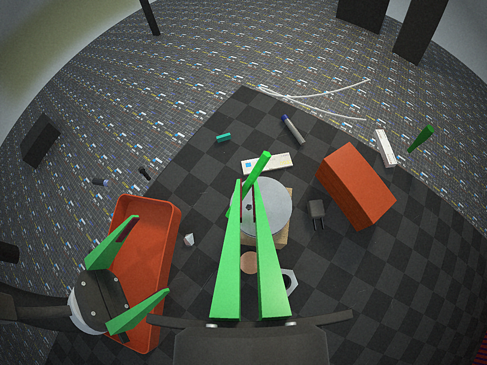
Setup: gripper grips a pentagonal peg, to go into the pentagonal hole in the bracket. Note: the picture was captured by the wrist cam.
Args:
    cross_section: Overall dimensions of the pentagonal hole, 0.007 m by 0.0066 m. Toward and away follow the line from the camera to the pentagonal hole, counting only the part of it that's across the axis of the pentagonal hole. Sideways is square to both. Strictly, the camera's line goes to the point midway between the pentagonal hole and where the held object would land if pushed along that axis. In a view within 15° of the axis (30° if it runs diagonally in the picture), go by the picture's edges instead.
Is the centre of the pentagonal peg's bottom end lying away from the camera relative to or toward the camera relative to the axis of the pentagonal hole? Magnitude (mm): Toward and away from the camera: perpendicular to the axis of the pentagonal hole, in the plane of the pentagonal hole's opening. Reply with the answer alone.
toward, 5 mm
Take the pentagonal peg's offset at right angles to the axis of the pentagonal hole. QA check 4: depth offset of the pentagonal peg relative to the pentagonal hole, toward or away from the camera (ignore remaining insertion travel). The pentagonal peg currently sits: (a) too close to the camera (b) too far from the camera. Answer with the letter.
a
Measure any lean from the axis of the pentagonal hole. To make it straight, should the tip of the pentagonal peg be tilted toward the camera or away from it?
The tip should be tilted 9° away from the camera.
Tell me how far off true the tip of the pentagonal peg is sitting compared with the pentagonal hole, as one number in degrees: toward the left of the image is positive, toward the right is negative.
31°
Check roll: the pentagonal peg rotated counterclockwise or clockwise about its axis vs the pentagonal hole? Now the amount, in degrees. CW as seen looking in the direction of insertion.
Hard to tell from this view: somewhere between 20° clockwise and 19° counterclockwise. A closer look or another angle would help.
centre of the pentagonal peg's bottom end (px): (228, 215)
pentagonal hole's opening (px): (248, 207)
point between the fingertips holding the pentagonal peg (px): (246, 181)
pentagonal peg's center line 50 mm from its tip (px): (248, 183)
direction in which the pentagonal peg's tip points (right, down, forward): [-0.37, 0.63, 0.68]
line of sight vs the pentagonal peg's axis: 37°
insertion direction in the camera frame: [0.08, 0.39, 0.92]
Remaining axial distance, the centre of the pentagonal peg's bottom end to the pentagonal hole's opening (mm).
Hard to tell at this size: roughly 10 to 33 mm. A closer look would settle it.
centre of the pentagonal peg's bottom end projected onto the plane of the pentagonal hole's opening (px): (230, 219)
